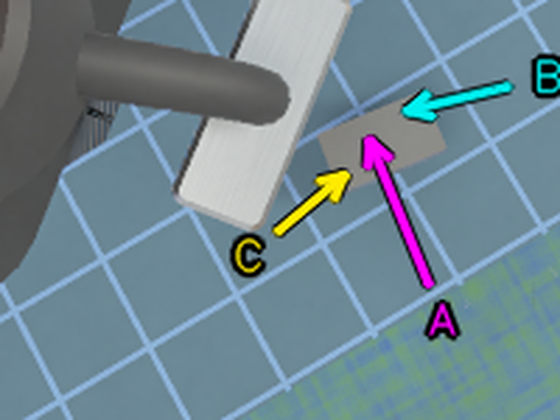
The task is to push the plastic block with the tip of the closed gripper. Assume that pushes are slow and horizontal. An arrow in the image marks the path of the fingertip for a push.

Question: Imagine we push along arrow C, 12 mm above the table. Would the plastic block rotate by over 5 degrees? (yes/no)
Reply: no
